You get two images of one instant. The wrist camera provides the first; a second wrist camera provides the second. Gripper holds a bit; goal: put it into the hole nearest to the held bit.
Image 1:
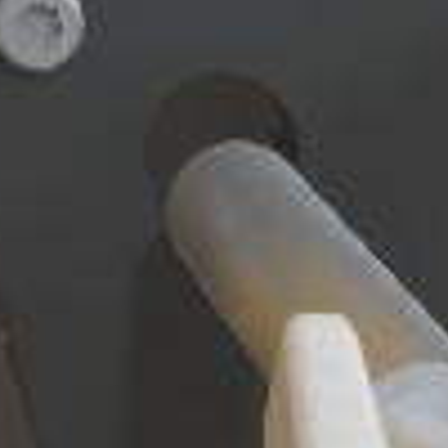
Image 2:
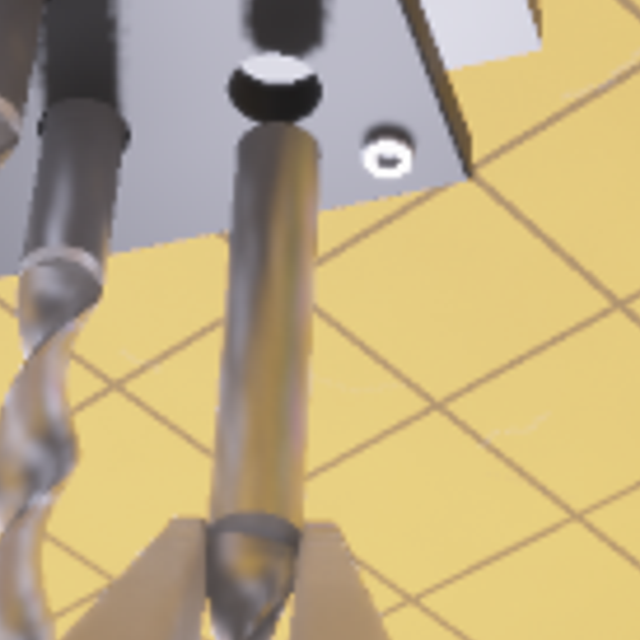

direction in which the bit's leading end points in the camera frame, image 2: [0.02, -0.75, 0.66]
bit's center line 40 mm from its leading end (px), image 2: x=251, y=583
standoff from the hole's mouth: 7 mm
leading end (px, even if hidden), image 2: x=279, y=146
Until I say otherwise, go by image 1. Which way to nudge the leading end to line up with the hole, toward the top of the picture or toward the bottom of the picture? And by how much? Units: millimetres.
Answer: up, 1 mm
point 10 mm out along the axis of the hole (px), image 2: x=268, y=178
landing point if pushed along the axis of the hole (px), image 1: x=206, y=167
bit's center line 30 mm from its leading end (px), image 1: x=390, y=403
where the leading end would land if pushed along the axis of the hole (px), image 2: x=283, y=83
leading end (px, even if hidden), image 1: x=235, y=211
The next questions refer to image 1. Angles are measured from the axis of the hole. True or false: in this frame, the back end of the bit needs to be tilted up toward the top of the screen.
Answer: False
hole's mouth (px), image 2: x=274, y=90
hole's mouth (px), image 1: x=221, y=151
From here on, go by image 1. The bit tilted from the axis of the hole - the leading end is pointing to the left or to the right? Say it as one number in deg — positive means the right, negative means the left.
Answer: 0
